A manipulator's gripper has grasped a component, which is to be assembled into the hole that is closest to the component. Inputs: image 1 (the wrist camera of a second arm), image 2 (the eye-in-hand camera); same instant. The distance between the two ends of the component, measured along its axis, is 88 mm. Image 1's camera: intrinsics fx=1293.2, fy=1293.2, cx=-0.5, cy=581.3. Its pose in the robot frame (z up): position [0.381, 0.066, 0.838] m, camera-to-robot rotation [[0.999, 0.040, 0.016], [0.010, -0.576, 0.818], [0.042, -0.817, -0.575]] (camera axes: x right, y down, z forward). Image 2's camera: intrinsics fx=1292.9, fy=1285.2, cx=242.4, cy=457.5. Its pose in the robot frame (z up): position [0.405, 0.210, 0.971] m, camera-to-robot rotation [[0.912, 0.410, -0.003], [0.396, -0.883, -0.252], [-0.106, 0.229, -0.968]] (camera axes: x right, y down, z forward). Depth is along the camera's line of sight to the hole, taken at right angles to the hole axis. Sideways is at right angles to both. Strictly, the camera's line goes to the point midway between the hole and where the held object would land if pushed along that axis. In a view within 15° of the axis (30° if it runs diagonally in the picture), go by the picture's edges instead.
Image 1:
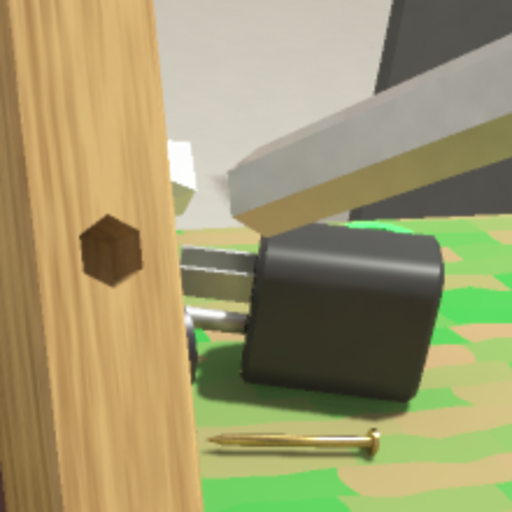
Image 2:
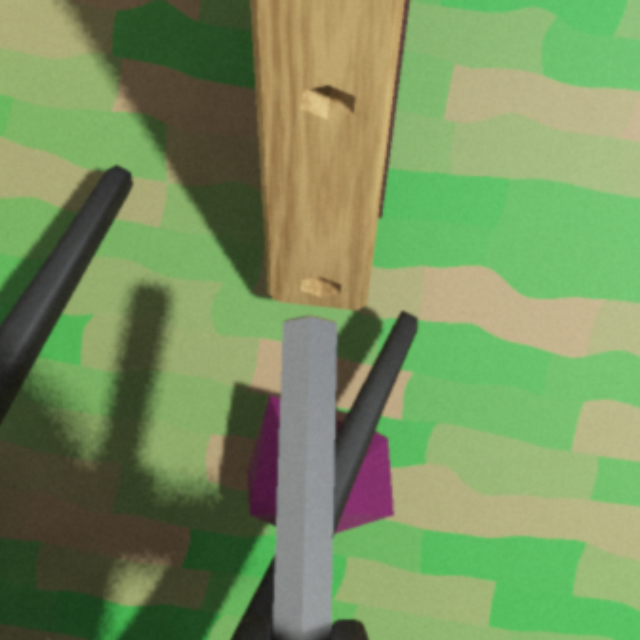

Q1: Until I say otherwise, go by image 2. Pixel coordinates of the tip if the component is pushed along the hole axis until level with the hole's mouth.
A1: [339, 105]

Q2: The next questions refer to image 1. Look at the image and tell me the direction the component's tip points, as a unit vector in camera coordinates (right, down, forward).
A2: [-0.37, -0.06, 0.93]

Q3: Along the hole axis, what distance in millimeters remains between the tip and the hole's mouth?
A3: 33.6 mm

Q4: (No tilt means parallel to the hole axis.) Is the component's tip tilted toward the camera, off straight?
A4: Yes.

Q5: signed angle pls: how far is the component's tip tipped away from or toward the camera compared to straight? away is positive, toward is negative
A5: -5°

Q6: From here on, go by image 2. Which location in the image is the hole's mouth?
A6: [327, 102]

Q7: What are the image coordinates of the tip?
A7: [309, 325]

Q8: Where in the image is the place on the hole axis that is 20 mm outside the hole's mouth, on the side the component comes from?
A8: [310, 230]

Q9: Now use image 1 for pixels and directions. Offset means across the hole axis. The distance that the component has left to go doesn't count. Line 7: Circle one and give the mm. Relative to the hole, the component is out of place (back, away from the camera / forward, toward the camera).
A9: Back, away from the camera, 1.4 mm

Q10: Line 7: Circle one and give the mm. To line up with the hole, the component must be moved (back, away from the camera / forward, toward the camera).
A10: Forward, toward the camera, 1.4 mm

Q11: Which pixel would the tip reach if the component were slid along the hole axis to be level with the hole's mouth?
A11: [125, 255]

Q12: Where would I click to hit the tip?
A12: [259, 194]

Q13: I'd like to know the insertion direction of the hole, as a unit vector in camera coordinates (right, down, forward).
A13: [-0.28, -0.07, 0.96]

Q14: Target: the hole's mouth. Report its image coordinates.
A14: [111, 251]

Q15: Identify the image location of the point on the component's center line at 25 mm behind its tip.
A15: [444, 121]

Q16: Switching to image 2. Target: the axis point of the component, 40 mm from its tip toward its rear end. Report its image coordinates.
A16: [302, 622]

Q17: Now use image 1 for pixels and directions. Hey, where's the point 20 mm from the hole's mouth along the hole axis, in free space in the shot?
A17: [181, 217]

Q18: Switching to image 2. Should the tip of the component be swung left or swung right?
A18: It should be swung right.

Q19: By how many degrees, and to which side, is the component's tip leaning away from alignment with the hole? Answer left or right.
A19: 6 degrees, left
